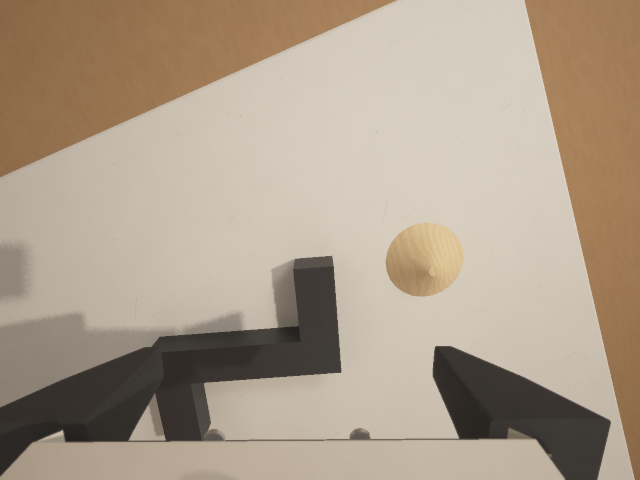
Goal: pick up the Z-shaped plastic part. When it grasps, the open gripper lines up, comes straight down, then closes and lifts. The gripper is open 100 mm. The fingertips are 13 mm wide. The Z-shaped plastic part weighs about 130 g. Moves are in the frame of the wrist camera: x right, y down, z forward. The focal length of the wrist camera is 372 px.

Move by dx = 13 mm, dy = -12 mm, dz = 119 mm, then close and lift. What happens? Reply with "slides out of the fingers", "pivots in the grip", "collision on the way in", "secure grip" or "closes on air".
secure grip

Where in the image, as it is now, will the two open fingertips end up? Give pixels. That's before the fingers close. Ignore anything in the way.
(253, 287) and (399, 287)
